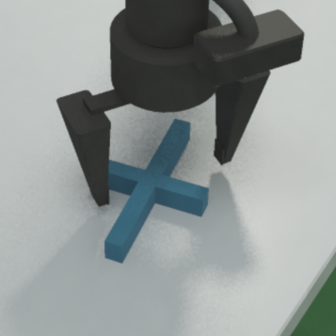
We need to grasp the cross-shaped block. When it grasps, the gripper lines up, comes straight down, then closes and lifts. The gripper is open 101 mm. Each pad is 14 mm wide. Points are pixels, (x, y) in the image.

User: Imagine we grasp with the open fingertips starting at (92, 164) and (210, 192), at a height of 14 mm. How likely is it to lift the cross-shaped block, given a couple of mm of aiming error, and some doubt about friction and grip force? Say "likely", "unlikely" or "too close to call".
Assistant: too close to call
